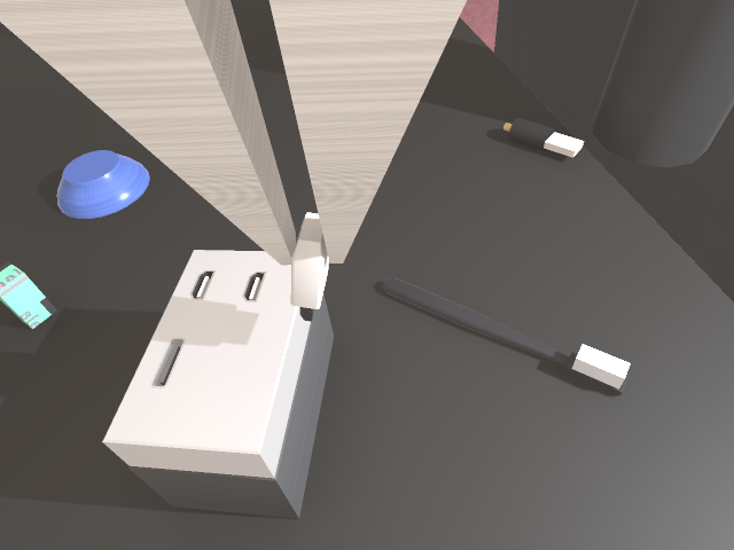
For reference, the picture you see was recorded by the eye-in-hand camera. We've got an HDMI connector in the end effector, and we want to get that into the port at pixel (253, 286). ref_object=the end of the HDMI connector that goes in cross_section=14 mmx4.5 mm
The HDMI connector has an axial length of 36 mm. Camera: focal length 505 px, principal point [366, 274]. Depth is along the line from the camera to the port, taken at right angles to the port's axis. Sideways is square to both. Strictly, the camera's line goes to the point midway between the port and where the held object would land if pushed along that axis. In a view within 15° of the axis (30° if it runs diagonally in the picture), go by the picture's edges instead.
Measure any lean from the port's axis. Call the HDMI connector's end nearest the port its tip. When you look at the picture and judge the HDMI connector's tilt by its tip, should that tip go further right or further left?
The tip should go further right.

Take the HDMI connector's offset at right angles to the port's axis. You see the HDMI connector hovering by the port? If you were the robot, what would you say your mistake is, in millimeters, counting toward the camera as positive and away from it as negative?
+33.9 mm

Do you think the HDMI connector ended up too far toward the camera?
Yes

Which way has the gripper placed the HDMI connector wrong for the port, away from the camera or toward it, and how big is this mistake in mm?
Toward the camera, 33.9 mm.

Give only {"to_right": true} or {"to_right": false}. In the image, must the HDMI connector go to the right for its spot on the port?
{"to_right": false}

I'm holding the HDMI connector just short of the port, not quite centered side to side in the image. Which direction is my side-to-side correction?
Leftward.

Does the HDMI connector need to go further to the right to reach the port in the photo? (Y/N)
N
